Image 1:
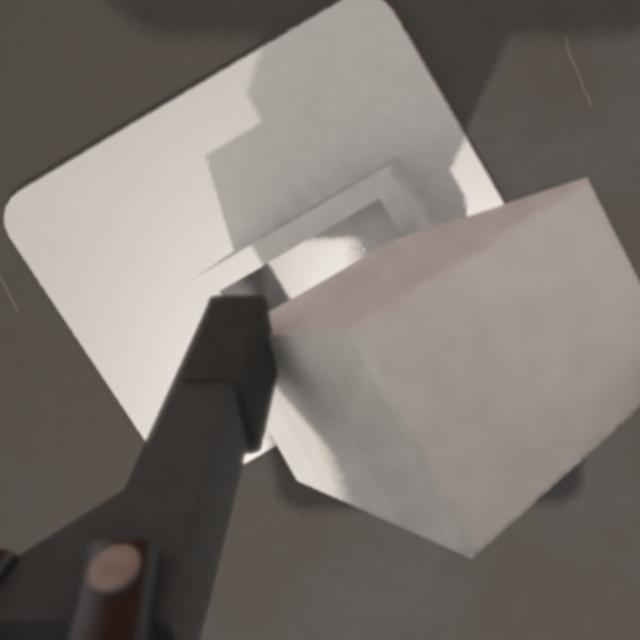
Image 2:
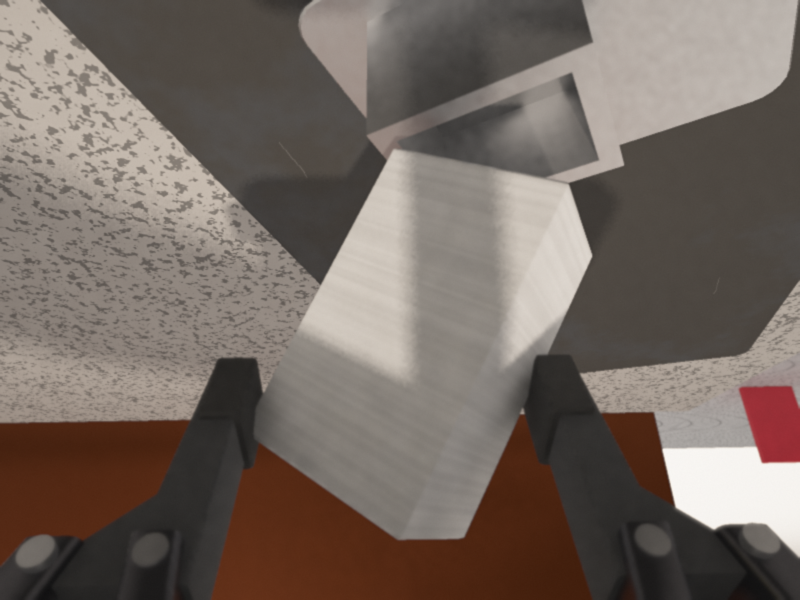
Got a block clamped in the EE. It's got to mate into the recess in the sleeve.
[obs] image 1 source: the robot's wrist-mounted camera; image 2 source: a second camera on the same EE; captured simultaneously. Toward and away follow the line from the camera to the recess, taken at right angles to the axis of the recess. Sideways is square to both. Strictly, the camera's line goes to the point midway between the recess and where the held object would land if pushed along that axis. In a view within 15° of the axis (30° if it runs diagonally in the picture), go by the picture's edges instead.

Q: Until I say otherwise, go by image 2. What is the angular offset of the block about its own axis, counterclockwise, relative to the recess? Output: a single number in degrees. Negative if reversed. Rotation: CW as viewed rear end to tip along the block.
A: -3

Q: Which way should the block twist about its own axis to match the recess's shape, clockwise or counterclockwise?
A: Counterclockwise

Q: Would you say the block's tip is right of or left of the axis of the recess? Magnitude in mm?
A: Left, 2 mm

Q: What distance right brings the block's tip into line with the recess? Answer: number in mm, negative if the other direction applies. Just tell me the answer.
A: 2

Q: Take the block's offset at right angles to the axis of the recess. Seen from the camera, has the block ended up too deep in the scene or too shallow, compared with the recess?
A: Too shallow

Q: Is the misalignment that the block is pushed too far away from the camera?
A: No

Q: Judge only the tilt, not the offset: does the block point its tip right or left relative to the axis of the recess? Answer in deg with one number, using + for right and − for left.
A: 31

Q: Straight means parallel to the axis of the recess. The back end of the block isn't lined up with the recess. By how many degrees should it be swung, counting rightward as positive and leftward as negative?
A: +31°

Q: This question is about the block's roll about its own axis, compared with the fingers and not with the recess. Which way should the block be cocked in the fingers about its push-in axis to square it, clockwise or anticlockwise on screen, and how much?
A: clockwise, 31°

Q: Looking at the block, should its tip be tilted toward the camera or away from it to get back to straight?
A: away

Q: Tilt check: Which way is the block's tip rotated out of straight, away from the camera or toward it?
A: The tip is rotated 9° toward the camera.

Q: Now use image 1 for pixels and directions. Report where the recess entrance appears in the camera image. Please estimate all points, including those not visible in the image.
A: x=335, y=305

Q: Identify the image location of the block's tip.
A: x=344, y=354

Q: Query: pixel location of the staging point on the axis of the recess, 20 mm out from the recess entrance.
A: x=321, y=331

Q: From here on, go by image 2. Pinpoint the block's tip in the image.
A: x=495, y=200

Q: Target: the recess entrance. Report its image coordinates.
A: x=500, y=151

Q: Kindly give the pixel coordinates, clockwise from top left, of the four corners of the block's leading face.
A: x=399, y=148, x=566, y=182, x=589, y=250, x=446, y=212

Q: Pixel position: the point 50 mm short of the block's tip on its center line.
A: x=389, y=414

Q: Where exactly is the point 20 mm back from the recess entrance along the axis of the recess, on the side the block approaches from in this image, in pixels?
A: x=510, y=221

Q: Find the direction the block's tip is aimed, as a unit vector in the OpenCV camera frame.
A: [0.45, -0.88, 0.15]

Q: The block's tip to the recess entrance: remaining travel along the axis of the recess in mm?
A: 18 mm

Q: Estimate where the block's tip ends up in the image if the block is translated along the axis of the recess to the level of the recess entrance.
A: x=487, y=135

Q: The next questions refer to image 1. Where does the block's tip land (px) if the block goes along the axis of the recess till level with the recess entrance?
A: x=355, y=328
